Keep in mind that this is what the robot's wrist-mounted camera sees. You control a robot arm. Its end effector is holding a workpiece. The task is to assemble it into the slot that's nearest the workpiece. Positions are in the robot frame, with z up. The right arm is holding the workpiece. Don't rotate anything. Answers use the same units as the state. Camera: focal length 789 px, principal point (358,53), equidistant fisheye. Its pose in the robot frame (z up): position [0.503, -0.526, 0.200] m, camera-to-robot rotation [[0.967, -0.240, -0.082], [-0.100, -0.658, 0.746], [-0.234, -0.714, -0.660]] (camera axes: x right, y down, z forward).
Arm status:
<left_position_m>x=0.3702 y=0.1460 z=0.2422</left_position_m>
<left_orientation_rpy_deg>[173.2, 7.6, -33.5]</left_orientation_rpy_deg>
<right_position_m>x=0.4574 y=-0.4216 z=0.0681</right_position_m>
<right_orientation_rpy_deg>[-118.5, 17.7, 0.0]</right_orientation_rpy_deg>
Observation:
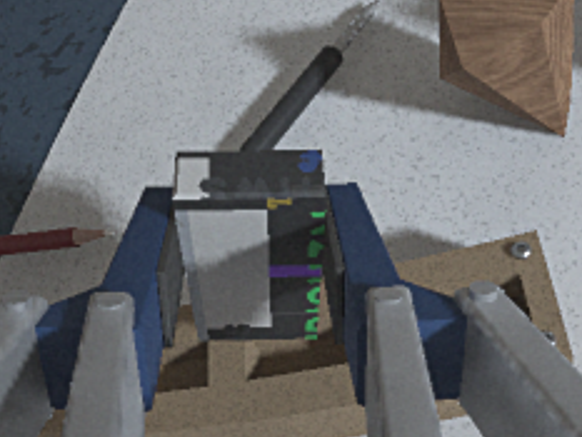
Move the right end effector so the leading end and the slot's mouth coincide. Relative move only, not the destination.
x=0.0083 y=-0.0031 z=-0.0116

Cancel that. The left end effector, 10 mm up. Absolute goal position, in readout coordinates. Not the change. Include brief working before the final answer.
Now at x=0.3702 y=0.1460 z=0.2422
Move by x=0.0000 y=0.0000 z=0.0100
x: 0.3702 + 0.0000 = 0.3702
y: 0.1460 + 0.0000 = 0.1460
z: 0.2422 + 0.0100 = 0.2522
Answer: x=0.3702 y=0.1460 z=0.2522
